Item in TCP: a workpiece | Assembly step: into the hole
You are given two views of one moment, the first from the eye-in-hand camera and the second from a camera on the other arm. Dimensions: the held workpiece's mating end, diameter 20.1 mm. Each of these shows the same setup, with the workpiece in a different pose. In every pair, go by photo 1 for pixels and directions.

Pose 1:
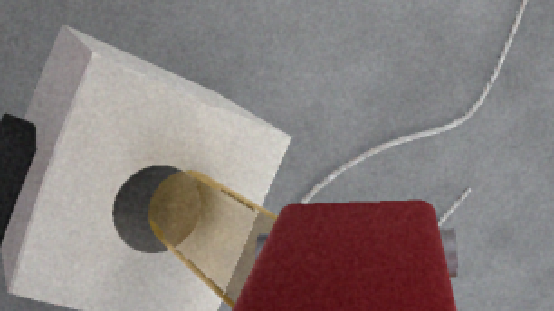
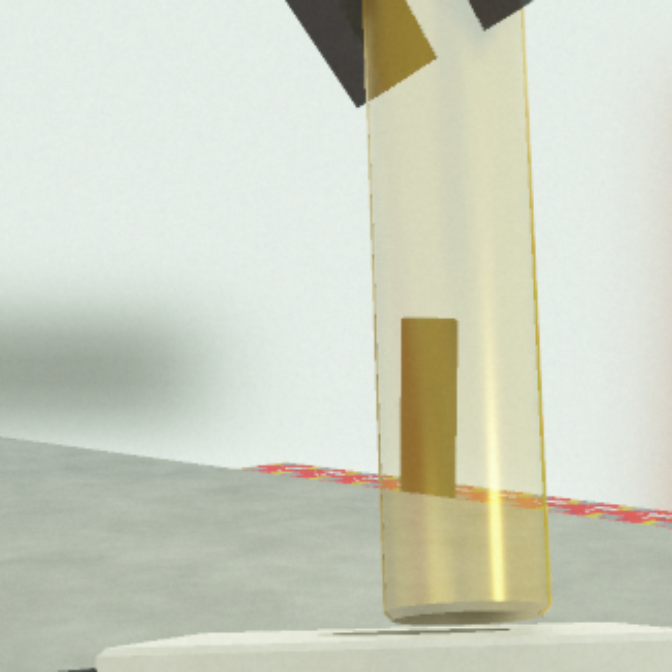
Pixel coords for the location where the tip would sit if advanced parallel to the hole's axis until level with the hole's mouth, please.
[184, 207]
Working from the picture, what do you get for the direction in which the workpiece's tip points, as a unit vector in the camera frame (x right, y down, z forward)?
[-0.68, -0.17, 0.71]

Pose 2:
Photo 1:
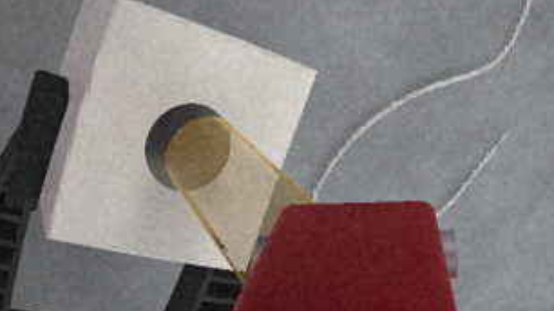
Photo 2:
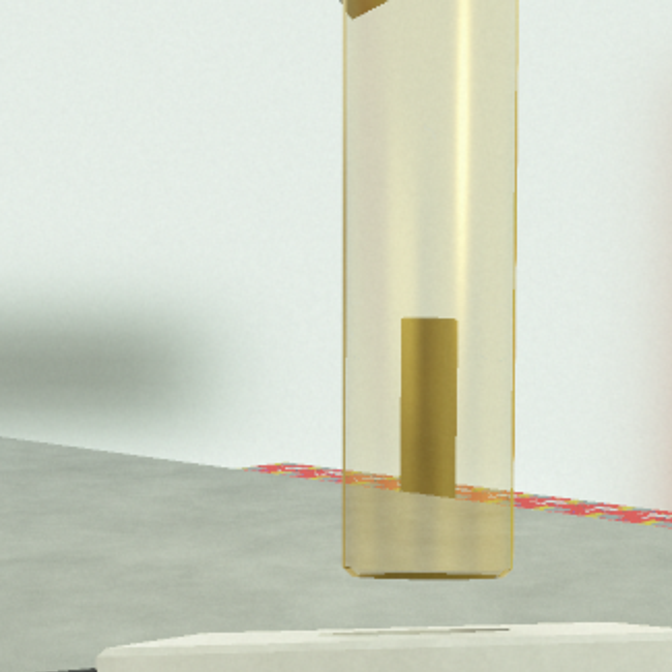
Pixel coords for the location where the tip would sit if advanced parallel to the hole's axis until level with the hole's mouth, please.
[196, 146]
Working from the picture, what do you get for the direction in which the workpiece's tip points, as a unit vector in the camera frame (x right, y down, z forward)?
[-0.61, -0.35, 0.71]
